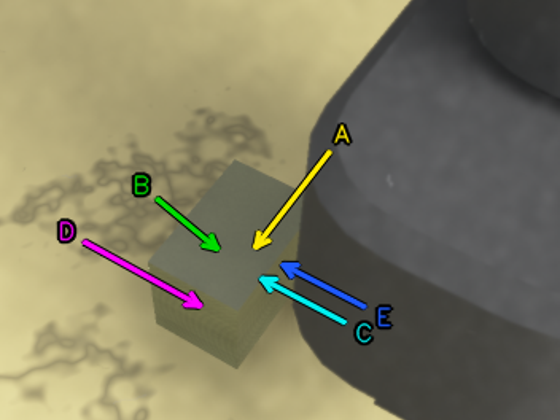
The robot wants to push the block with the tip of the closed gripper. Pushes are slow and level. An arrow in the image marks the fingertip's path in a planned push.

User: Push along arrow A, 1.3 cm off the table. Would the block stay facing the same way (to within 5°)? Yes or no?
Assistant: Yes
